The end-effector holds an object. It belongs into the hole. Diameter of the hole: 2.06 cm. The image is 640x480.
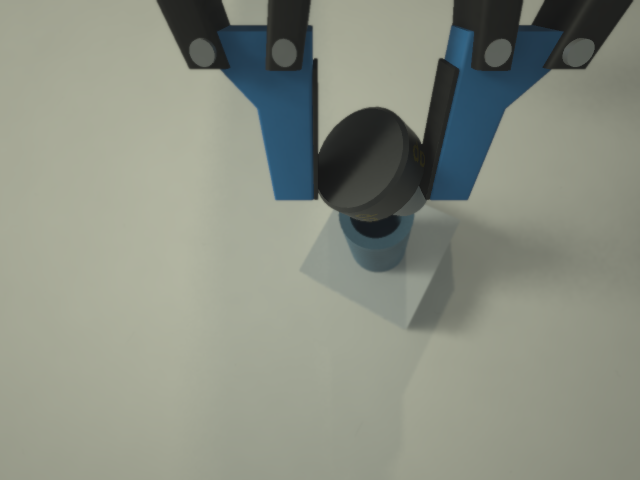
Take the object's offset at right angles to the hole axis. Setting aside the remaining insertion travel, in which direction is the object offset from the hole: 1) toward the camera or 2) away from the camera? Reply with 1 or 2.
1

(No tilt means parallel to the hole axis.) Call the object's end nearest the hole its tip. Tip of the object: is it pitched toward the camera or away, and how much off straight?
Away, 3.8°

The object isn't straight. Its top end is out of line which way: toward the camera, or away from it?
toward

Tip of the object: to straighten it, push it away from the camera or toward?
Toward

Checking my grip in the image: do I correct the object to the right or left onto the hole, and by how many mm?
Left, 10 mm

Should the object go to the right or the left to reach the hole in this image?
The left

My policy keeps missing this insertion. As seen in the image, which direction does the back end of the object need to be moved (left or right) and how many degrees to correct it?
Right, 28.4 degrees

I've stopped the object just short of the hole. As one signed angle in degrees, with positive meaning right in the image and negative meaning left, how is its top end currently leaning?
-28.4°
